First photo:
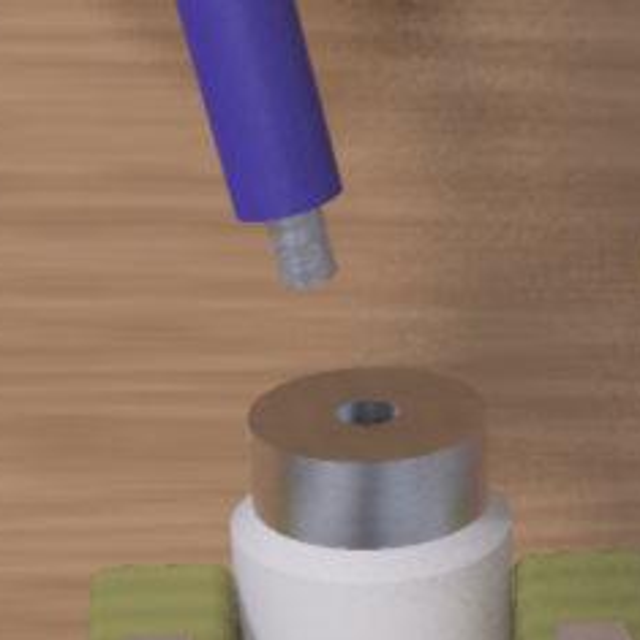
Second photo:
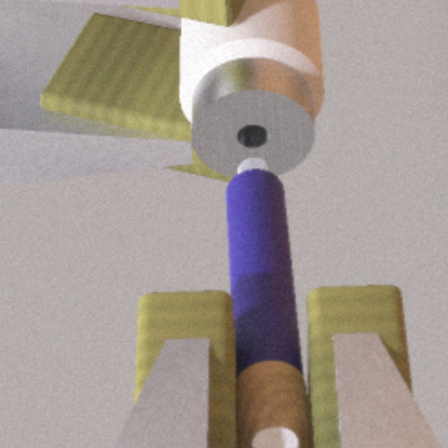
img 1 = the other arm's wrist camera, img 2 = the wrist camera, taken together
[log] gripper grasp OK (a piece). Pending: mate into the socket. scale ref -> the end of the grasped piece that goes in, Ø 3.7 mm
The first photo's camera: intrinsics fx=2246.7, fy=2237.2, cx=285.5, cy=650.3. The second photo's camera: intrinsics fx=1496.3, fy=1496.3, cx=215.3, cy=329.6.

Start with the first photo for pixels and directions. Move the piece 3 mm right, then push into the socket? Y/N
No. Tilt the piece's tail end 12° right, pivoting on its tip. Then make that move, and slide it straight in.
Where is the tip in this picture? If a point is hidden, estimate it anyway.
[309, 277]
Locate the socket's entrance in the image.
[367, 412]
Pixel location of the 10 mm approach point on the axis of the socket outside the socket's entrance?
[363, 264]
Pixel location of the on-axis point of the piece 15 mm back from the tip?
[246, 42]
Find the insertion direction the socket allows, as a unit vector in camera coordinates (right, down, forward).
[0.05, 0.87, 0.49]
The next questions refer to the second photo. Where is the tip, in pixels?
[253, 170]
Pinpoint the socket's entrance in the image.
[253, 136]
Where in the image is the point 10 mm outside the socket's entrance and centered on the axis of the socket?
[254, 194]
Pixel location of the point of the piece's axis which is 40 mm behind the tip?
[270, 391]
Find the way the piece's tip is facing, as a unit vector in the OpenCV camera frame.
[-0.02, -0.63, 0.78]
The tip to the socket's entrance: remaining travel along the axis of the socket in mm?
9 mm
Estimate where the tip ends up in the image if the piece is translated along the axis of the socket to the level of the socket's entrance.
[252, 116]
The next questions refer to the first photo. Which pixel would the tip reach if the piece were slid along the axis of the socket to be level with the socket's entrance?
[315, 414]
